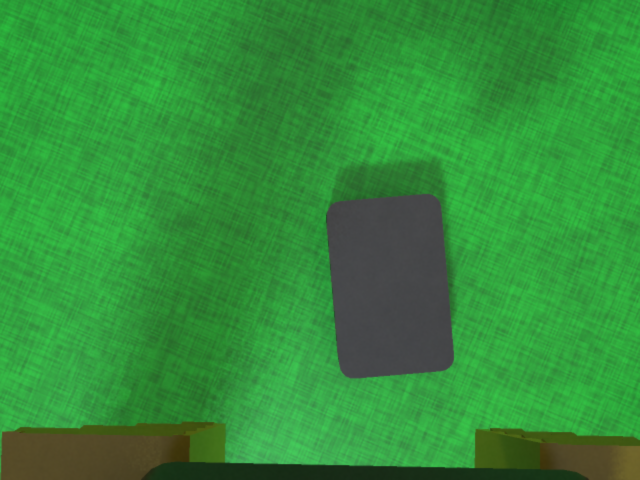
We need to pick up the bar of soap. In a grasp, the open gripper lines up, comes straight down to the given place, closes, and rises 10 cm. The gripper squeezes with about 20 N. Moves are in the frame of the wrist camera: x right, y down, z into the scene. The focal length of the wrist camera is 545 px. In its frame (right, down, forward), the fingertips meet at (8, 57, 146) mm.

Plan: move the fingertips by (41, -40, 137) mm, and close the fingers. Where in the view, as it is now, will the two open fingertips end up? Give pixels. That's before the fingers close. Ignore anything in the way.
(349, 270) and (477, 273)

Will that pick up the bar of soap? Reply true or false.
false

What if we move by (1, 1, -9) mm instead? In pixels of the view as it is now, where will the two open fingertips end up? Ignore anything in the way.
(224, 468) and (489, 473)

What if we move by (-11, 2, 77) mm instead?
(232, 381) and (395, 385)

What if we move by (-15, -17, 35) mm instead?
(197, 358) and (399, 363)

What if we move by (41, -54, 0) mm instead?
(378, 247) and (628, 252)

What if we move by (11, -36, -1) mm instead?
(264, 315) and (516, 320)
